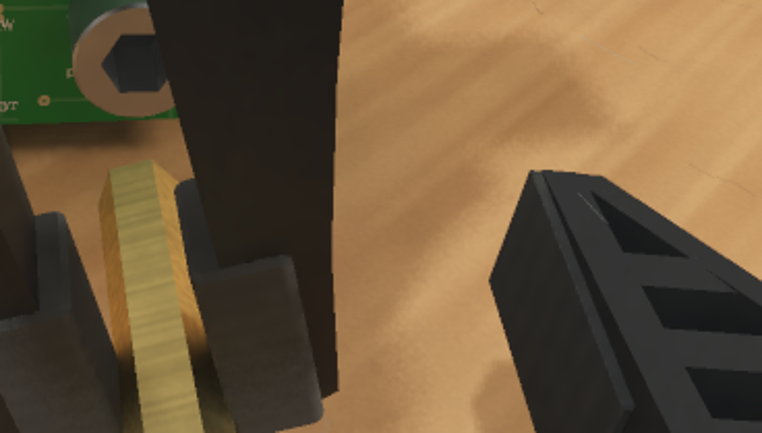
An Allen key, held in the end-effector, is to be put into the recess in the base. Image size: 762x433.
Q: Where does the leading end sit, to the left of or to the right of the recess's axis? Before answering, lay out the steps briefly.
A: Leading end at [138, 191], recess at [140, 63]
Gap along the axis ≈ 22.1 mm
Pushed straight in, it lands at [120, 74]
Its miss has a component of 21.2 px to the left
Scale that way ≈ 8.4 px/mm
Offset = 21.2 / 8.4 = 2.5 mm
Answer: Left
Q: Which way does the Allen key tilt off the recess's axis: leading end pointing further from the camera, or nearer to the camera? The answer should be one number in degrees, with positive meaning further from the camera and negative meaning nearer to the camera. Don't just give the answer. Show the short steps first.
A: Leading end at [138, 191]
30 mm back along its center line: [172, 392]
If it were straight, that would be at [173, 421]
The difference has a component of 26.6 px nearer to the camera
At about 8.32 px/mm, that's 26.6 / 8.32 = 3.2 mm
Its tail end leans asin(3.2 / 30) = 6° that way, so its leading end points further from the camera
Answer: 6
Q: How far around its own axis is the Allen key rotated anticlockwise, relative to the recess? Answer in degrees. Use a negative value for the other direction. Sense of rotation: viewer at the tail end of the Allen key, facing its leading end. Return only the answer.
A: 15
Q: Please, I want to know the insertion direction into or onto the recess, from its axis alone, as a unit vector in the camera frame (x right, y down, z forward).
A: [-0.13, -0.52, 0.84]
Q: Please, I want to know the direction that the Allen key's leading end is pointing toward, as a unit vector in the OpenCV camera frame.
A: [-0.13, -0.43, 0.89]
